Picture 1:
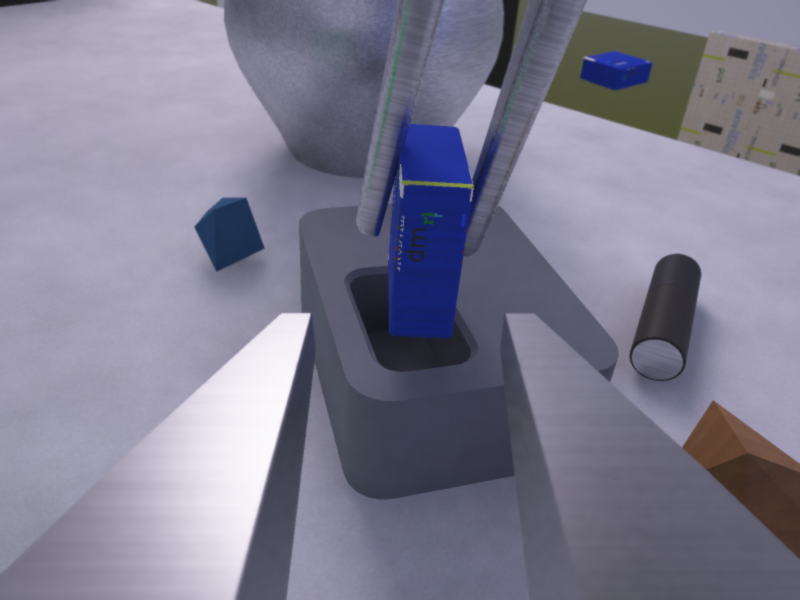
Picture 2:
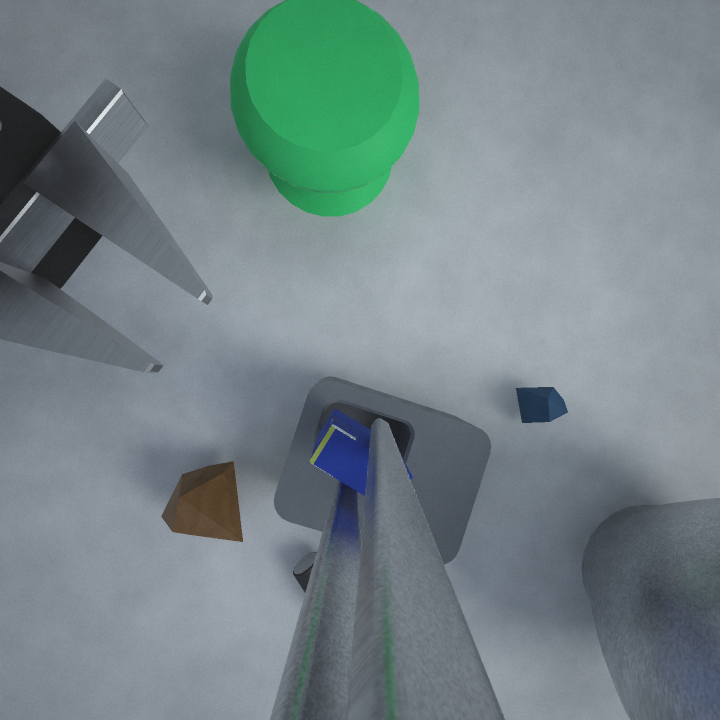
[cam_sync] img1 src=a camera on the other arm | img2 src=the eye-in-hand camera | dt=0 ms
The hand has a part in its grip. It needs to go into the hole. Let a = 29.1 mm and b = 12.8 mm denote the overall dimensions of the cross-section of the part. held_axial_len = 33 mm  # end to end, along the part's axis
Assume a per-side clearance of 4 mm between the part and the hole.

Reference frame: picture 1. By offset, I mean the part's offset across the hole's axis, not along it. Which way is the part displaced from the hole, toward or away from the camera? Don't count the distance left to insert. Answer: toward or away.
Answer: toward
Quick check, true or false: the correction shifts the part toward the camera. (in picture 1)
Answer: False
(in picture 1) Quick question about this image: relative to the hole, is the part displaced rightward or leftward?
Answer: It's displaced rightward.
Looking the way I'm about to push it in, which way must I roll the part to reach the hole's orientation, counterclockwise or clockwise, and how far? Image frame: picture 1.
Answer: Counterclockwise, 14°.
